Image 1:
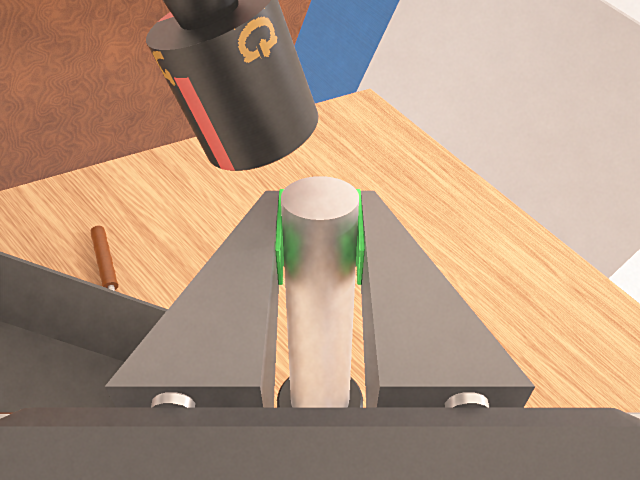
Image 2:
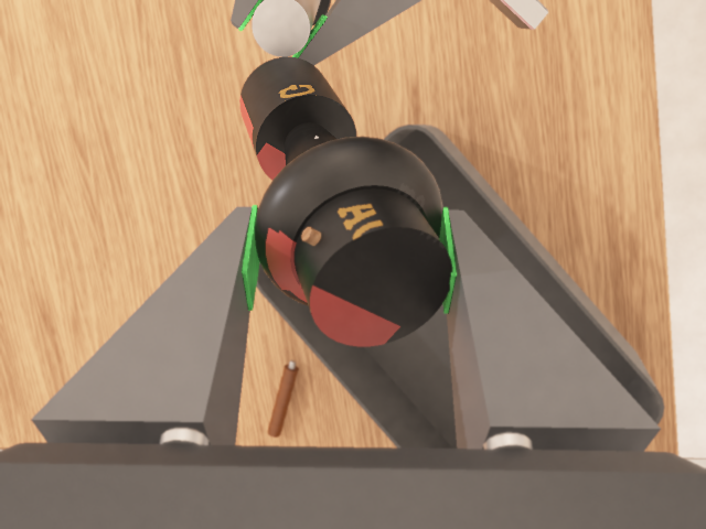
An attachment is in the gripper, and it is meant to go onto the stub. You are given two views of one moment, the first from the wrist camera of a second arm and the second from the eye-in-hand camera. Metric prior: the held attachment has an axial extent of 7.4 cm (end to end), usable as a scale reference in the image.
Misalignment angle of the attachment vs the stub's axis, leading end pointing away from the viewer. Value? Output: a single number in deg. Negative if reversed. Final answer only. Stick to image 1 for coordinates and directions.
+4

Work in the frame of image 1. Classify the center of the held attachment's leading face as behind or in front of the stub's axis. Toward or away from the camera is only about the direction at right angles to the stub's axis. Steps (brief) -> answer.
Leading end at (262, 134), stub at (319, 197)
Gap along the axis ≈ 5.9 mm
Pushed straight on, it lands at (264, 161)
Its miss has a component of 36.7 px away from the viewer
Scale that way ≈ 2.89 px/mm
Offset = 36.7 / 2.89 = 12.7 mm
Answer: behind

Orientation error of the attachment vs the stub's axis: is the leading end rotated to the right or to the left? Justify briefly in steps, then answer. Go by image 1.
Leading end at (262, 134)
20 mm back along its center line: (218, 33)
If it were straight, that would be at (255, 24)
The difference has a component of 37.1 px to the left
At about 6.14 px/mm, that's 37.1 / 6.14 = 6.0 mm
Its back end leans asin(6.0 / 20) = 17° that way, so its leading end points to the right
Answer: right
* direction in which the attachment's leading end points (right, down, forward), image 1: [0.30, 0.70, 0.65]
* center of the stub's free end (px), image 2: (281, 27)
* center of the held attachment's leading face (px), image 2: (285, 101)
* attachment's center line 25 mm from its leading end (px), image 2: (309, 147)
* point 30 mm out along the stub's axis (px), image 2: (265, 54)
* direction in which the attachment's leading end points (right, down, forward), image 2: [-0.28, -0.58, 0.77]
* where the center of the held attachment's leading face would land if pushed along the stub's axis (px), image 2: (287, 95)

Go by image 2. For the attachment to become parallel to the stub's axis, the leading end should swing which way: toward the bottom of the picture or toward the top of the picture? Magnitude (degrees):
down, 7°

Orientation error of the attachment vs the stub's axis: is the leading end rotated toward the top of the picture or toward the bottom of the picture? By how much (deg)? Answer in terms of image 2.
up, 7°

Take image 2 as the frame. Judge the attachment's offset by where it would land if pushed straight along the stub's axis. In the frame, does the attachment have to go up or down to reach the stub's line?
It has to go up in the frame.

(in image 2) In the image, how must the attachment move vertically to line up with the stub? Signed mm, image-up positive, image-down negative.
+16.1 mm
